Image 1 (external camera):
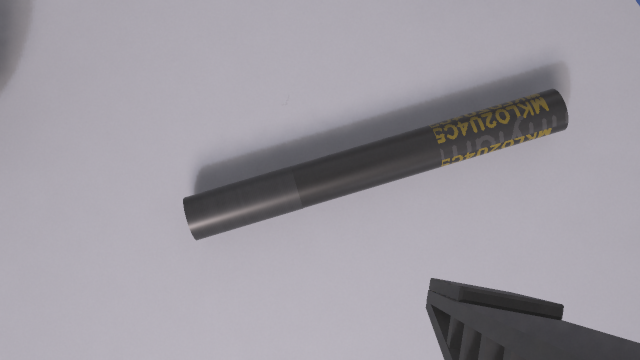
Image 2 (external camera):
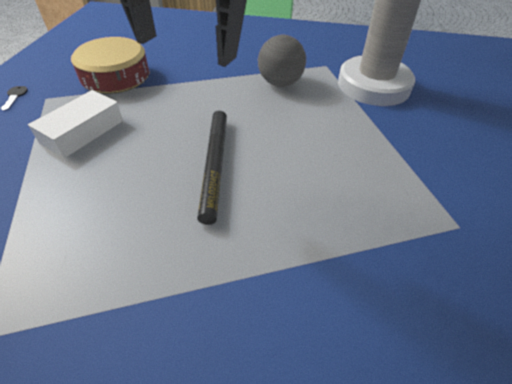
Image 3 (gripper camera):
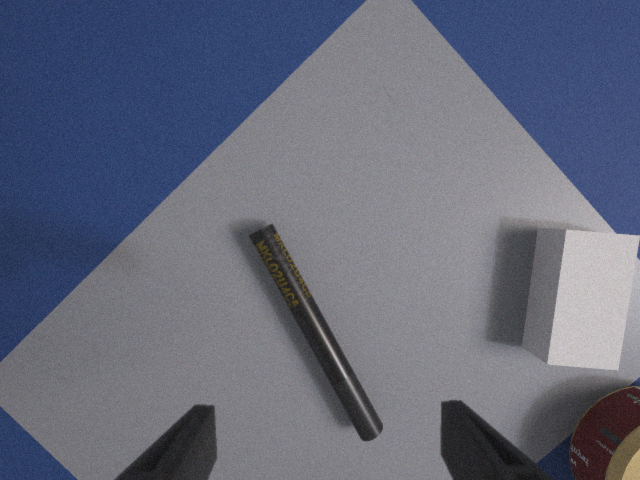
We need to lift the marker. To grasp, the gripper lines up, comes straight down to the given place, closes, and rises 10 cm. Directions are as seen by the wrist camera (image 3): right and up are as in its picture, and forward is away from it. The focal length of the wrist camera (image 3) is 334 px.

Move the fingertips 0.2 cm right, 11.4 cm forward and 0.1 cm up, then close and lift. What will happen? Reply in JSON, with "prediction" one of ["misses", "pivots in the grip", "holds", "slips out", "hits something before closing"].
{"prediction": "holds"}

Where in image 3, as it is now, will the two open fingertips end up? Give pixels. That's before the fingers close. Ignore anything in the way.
(278, 322) and (376, 320)

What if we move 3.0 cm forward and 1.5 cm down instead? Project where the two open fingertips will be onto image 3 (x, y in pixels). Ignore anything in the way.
(242, 424) and (409, 421)

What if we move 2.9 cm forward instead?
(241, 384) and (410, 381)

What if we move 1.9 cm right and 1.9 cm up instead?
(285, 359) and (509, 354)

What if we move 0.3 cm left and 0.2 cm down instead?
(204, 436) and (427, 433)
